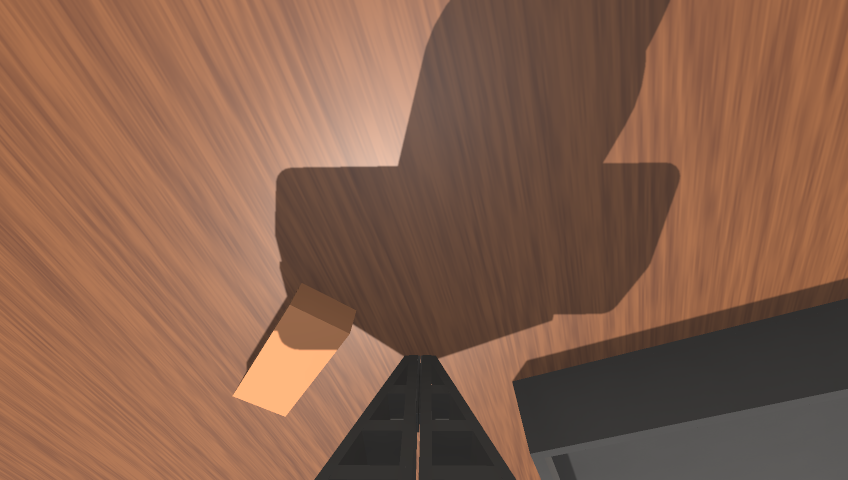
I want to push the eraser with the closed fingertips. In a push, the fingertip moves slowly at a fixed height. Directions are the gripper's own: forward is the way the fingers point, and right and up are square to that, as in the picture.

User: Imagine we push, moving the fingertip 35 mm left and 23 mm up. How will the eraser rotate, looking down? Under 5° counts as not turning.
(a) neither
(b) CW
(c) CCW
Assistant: c

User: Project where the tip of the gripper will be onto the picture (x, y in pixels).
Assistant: (318, 316)

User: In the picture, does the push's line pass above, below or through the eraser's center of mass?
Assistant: Above it

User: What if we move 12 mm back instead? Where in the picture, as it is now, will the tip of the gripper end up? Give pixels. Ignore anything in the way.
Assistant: (419, 391)
